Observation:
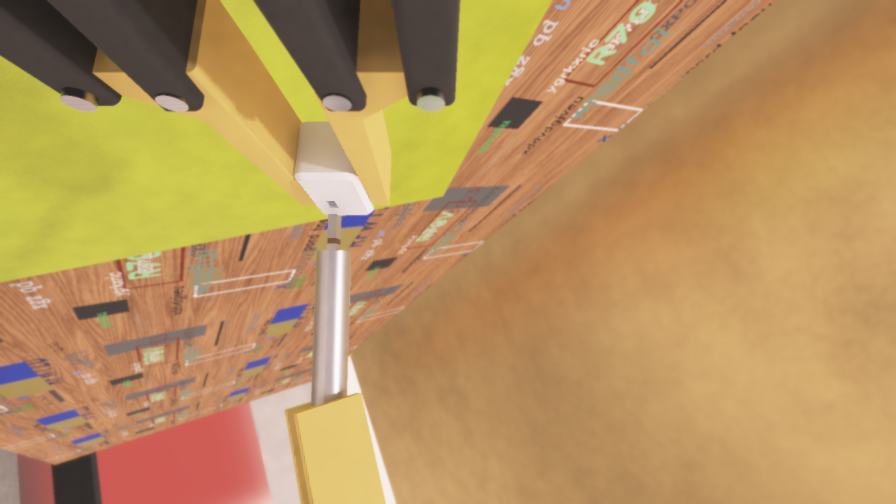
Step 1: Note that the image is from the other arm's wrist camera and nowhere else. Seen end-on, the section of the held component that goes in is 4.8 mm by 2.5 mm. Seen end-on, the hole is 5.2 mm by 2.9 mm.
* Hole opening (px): [331, 204]
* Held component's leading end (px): [334, 215]
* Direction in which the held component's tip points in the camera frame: [0.01, -1.00, 0.08]
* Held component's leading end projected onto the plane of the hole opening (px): [335, 209]
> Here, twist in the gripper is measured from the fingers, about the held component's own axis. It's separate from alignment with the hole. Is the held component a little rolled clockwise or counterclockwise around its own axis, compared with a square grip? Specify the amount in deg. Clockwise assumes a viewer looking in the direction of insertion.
Unclear from this view: somewhere between 16° counterclockwise and 45° counterclockwise. I'd look again from closer, or from another side.
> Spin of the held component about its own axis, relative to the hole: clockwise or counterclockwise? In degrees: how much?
Unclear from this view: probably between 4° clockwise and 24° counterclockwise. I'd look again from closer, or from another side.
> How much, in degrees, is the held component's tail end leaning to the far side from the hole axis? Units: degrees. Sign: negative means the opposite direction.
11
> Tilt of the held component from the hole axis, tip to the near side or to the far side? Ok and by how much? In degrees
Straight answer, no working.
Near side, 11°
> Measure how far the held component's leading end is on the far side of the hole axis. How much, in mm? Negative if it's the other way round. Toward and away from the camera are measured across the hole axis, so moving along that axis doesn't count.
4
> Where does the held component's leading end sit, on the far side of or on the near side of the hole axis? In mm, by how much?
Far side, 4 mm
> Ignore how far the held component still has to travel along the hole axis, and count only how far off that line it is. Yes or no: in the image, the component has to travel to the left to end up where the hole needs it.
Yes
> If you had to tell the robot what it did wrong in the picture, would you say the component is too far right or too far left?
I'd say it's too far right.
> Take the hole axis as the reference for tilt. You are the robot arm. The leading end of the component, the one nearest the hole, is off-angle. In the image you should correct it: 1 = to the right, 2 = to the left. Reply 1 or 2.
1
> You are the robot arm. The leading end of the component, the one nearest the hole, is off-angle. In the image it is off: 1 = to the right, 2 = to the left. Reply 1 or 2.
2
